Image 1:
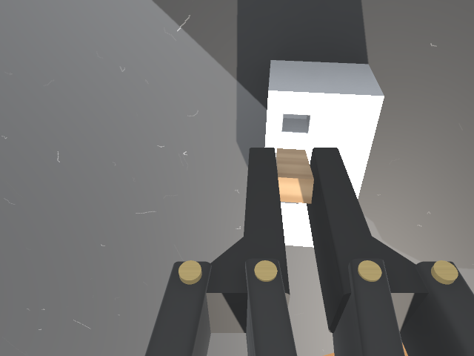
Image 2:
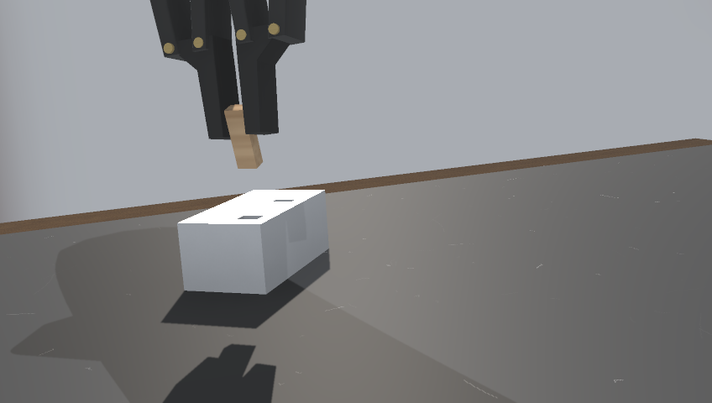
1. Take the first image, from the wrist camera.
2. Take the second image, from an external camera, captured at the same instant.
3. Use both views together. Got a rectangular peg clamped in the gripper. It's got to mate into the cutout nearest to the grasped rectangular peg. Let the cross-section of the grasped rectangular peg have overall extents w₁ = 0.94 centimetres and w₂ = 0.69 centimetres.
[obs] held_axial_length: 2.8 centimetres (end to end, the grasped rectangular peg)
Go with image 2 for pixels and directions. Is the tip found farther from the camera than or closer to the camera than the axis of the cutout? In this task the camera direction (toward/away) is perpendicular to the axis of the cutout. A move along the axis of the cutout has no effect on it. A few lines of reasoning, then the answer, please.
Image 2: tip at (250, 165), cutout at (249, 217)
Image 1: tip at (290, 158), cutout at (295, 123)
Let g be the gap along the axis, d the offset away from image 2's camera, and s the offset to the right in image 2
s ≈ 2.4 mm
In image 2 it looks 23.3 mm out along the axis: 0.98 g + 0.2 d = 23.3
In image 1 it looks 11.5 mm out along the axis: 0.48 g + 0.83 d + 0.28 s = 11.5
Solving: g = 23.9 mm, d = -0.8 mm
=> Closer
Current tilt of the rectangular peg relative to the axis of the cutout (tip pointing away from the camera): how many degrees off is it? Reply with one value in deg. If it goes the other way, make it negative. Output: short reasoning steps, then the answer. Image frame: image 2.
If it were straight, the rectangular peg would be seen about 82° from end-on
It's seen about 68° from end-on
Its tail end leans 82 - 68 = 14° closer to the camera, so its tip points farther from the camera
=> 14
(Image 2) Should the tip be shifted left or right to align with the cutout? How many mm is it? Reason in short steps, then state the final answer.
Tip at (250, 165), cutout at (249, 217)
Gap along the axis ≈ 23.9 mm
Pushed straight in, it lands at (255, 217)
Its miss has a component of 5.3 px right
Scale that way ≈ 2.22 px/mm
Offset = 5.3 / 2.22 = 2.4 mm
=> Left, 2.4 mm
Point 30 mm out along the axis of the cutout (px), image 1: (298, 168)
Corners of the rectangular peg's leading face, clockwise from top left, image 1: (276, 148), (305, 149), (303, 169), (275, 167)
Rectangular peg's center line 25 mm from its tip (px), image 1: (294, 186)
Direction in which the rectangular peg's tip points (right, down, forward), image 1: [0.09, -0.35, 0.93]
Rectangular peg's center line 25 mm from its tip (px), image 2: (238, 113)
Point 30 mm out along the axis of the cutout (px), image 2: (244, 152)
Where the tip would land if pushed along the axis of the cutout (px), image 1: (289, 124)
